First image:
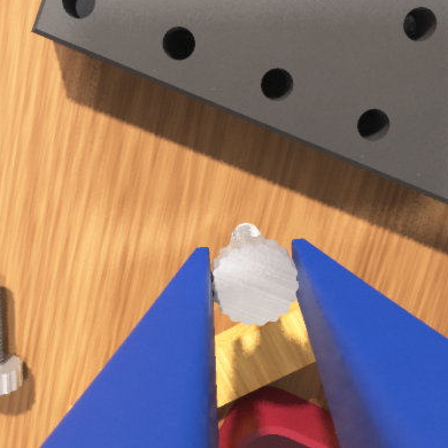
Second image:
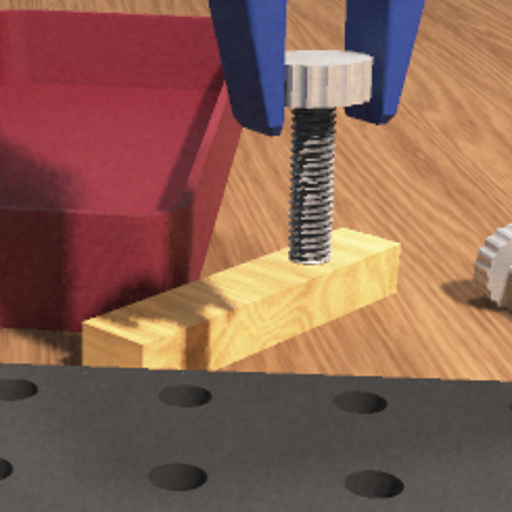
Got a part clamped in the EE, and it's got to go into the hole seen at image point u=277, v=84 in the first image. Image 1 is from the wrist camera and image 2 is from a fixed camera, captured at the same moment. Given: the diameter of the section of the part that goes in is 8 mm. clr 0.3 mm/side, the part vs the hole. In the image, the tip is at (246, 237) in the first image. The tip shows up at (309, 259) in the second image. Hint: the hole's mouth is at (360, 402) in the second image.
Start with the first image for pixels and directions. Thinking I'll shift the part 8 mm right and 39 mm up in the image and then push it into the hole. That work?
Not yet. Swing the part's rear end 4 degrees up in the image, pivoting on its tip. Then make that move, and guide it straight in.
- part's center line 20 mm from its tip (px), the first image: (250, 263)
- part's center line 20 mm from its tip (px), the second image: (312, 145)
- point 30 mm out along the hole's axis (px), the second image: (378, 216)
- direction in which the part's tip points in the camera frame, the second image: [0.02, 0.89, 0.46]
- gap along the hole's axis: 10 mm
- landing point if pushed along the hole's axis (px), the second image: (305, 311)
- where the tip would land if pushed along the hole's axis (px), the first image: (244, 228)

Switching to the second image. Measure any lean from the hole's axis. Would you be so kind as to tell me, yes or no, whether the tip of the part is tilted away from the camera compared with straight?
No

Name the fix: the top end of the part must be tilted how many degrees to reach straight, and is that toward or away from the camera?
4 degrees toward the camera
